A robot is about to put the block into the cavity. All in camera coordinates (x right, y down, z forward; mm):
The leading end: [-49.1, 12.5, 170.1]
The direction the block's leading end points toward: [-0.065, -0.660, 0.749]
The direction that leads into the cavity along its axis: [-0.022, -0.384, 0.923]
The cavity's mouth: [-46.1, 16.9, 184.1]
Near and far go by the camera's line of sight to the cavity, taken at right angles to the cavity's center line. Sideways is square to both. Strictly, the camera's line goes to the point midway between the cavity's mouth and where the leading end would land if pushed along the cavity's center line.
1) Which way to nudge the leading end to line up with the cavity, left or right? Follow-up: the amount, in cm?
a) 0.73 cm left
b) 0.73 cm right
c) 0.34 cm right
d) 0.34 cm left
b
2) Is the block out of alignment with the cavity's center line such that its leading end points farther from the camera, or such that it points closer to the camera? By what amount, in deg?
closer, 15.4 deg
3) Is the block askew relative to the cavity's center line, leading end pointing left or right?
left
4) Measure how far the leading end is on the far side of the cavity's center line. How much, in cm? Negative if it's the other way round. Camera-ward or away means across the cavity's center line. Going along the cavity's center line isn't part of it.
-0.67
